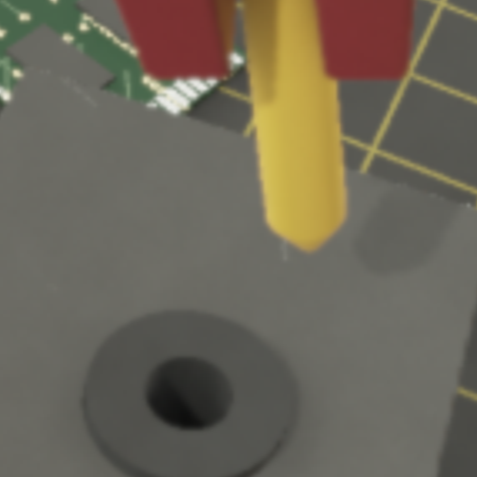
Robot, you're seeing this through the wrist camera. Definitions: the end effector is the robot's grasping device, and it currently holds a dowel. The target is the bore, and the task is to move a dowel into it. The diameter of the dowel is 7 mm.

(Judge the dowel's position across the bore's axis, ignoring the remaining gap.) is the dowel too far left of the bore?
no

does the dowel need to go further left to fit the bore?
yes

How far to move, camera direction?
10.3 mm toward the camera.

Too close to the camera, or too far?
Too far.

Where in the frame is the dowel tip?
(309, 243)

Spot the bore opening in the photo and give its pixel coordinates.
(189, 393)

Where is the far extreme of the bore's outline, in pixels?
(199, 358)

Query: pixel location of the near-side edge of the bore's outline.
(178, 428)

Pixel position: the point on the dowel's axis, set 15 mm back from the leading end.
(297, 123)

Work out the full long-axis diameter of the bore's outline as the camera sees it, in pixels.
89

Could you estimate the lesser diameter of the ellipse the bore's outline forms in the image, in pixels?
73

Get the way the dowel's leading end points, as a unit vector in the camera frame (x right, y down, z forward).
[0.00, 0.69, 0.72]

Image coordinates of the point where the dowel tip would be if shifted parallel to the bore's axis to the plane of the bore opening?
(284, 325)

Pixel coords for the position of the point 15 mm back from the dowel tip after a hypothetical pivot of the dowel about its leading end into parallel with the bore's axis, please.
(343, 134)
